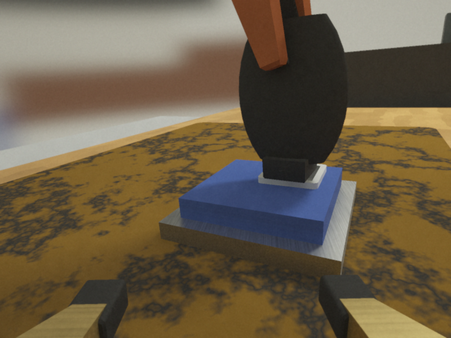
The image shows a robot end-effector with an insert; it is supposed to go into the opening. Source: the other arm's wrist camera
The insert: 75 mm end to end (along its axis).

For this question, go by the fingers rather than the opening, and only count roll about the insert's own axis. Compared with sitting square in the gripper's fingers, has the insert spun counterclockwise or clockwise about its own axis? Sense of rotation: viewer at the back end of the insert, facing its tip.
counterclockwise
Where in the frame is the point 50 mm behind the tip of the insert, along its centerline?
[288, 77]
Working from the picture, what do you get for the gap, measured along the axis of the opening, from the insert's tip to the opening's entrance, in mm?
0.6 mm
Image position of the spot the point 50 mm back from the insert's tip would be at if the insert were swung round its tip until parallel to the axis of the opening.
[291, 77]
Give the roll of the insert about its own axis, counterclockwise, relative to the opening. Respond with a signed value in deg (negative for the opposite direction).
-5
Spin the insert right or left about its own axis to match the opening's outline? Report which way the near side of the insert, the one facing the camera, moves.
right
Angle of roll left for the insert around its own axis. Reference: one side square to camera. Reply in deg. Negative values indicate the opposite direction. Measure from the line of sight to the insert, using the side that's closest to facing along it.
20
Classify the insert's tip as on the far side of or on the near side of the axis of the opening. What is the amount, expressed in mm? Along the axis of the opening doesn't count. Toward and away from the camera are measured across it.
near side, 6.9 mm
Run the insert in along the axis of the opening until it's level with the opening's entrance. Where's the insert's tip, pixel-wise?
[290, 174]
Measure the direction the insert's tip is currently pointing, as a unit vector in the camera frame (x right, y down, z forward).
[0.09, 0.94, 0.32]
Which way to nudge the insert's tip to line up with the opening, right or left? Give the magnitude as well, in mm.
right, 1.4 mm
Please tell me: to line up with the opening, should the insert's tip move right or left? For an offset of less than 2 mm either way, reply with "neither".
neither
